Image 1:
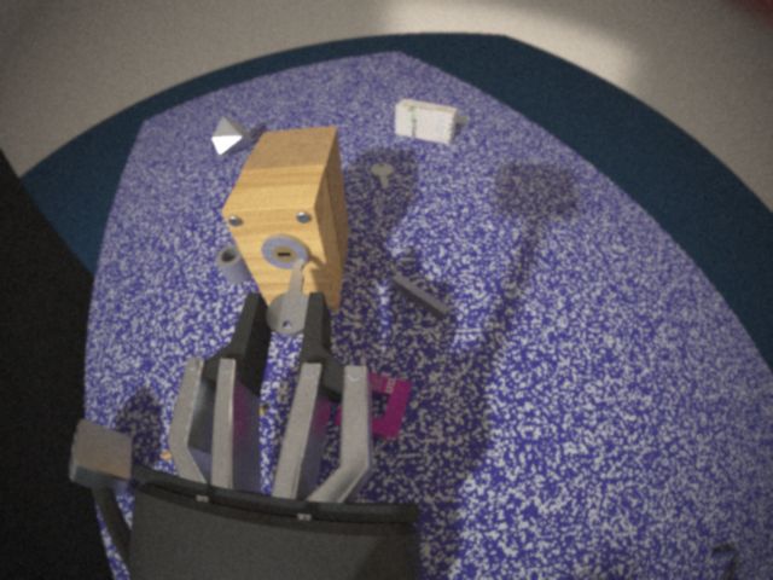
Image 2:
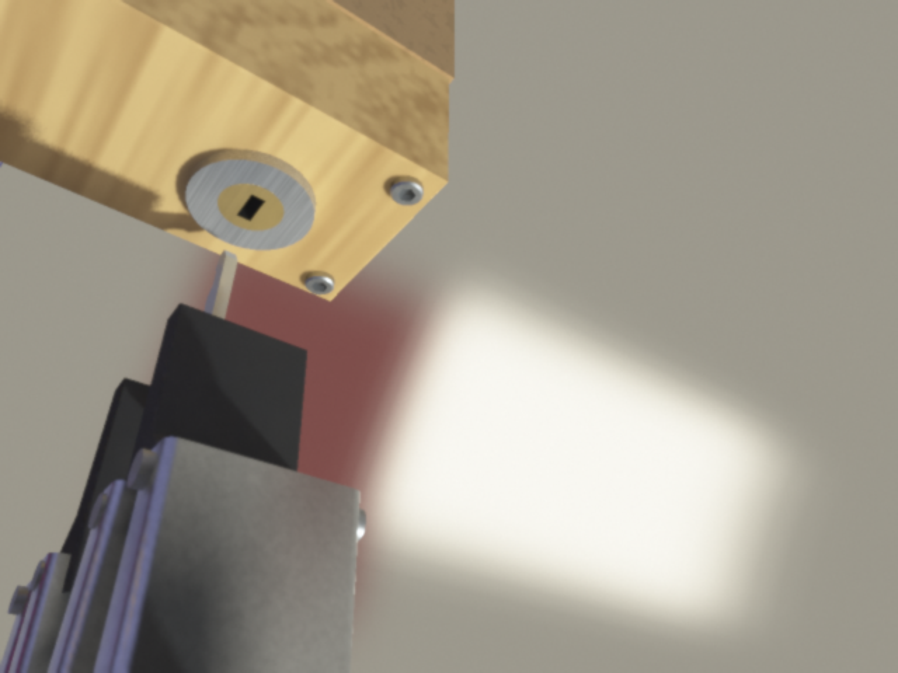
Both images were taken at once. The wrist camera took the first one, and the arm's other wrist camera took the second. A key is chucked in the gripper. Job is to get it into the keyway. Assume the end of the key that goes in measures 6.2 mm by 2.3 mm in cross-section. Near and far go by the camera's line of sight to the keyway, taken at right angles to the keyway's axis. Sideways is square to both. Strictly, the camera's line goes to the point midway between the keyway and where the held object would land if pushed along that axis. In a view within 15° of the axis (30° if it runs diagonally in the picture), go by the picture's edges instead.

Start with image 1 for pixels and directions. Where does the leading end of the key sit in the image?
(301, 260)
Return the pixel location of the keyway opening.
(284, 254)
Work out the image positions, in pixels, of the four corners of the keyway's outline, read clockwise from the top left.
(277, 252), (290, 252), (291, 256), (278, 256)
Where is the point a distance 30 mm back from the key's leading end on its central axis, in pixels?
(290, 315)
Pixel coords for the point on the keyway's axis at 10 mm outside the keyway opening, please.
(280, 270)
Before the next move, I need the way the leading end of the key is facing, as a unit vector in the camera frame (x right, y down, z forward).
[0.01, -0.82, 0.57]
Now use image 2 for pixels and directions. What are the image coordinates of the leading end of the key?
(228, 254)
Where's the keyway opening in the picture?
(250, 207)
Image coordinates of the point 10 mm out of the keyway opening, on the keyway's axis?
(242, 247)
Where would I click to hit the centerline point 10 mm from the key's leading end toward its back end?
(218, 295)
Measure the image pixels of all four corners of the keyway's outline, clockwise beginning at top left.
(251, 194), (265, 200), (250, 221), (236, 214)
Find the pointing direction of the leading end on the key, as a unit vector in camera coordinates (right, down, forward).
[0.01, -0.81, 0.59]
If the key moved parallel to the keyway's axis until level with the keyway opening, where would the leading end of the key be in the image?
(231, 237)
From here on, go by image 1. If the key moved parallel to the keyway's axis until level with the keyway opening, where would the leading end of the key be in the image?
(303, 253)
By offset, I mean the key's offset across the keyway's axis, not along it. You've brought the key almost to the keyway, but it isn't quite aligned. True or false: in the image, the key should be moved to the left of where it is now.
True
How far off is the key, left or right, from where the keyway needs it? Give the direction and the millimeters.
9 mm right
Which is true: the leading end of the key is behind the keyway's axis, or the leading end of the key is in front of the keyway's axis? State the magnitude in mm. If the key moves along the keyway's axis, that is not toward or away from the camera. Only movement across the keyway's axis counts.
In front, 4 mm
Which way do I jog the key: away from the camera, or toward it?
away
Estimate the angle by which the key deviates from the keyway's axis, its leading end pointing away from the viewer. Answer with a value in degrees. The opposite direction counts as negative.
-1
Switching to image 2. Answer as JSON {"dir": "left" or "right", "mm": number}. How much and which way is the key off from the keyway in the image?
{"dir": "left", "mm": 2}
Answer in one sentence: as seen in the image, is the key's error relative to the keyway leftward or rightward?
Its error is leftward.
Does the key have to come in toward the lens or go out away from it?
in
